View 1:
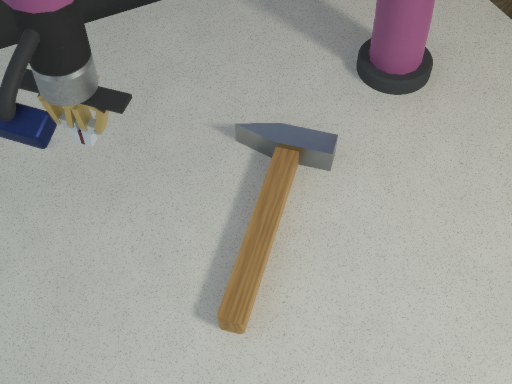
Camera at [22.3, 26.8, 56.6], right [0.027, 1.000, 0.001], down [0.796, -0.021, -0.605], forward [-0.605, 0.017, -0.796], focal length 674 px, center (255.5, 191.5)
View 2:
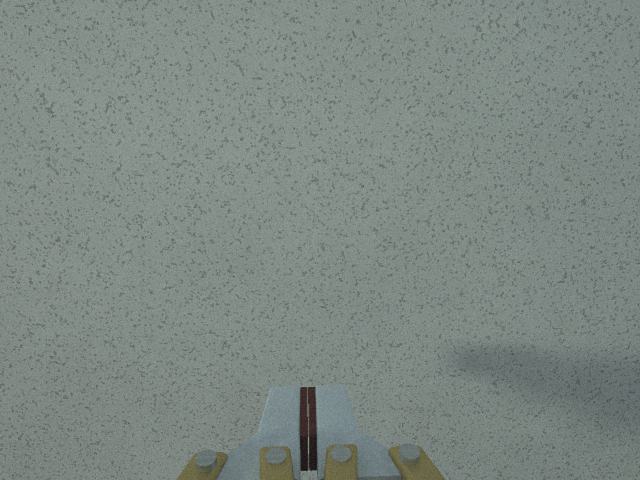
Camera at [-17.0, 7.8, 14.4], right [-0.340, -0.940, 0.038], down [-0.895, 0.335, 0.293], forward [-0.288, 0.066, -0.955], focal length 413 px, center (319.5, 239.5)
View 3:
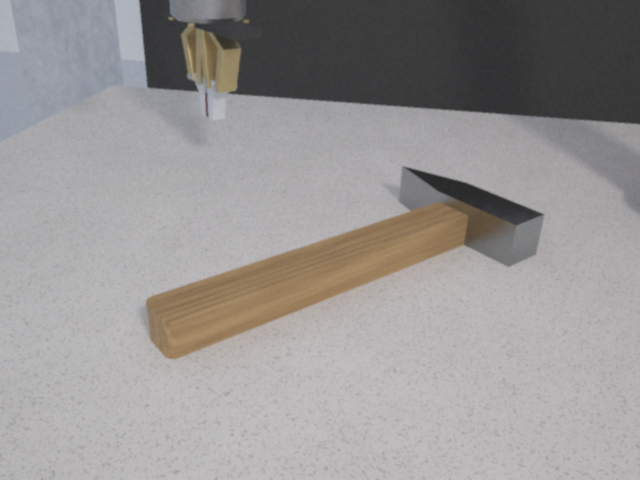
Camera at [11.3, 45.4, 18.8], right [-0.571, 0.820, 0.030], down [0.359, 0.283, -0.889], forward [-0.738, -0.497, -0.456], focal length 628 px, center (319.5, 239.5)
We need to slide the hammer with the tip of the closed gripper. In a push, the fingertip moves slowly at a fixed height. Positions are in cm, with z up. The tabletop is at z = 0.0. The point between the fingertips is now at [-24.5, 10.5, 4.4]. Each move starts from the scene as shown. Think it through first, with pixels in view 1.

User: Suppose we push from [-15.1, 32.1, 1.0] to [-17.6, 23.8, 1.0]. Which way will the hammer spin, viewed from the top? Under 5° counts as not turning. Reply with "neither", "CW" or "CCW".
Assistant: Center of mass: [290, 153]
Path: [298, 230] to [215, 211]
Looking along the push, its line passes 9.1 cm left of the center of mass.
Pushing on the left turns it clockwise.
Answer: CW

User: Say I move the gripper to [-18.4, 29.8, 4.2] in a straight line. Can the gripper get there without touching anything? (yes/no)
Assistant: Path of the gripper's tip: [85, 140] to [274, 184]
Height above the table: 4.4 cm to 4.2 cm
Nothing is in the way.
Answer: yes

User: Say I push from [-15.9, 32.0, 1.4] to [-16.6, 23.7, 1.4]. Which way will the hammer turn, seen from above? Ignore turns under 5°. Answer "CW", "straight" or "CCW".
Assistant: Center of mass: [290, 153]
Path: [297, 221] to [213, 217]
Looking along the push, its line passes 8.8 cm left of the center of mass.
Pushing on the left turns it clockwise.
Answer: CW

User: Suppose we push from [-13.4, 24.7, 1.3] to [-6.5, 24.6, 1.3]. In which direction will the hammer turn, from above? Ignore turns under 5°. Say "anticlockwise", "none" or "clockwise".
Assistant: Center of mass: [290, 153]
Path: [224, 244] to [223, 308]
Looking along the push, its line passes 6.9 cm right of the center of mass.
The fingertip meets that side 74° from head-on, so it slides along it, and the force ends up near the center of mass.
Answer: none

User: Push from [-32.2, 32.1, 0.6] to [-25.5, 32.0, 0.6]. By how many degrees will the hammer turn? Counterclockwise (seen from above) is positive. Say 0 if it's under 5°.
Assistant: Center of mass: [290, 153]
Path: [288, 108] to [291, 152]
Looking along the push, its line passes 0.1 cm left of the center of mass.
That leaves almost no lever to turn it.
Answer: 0
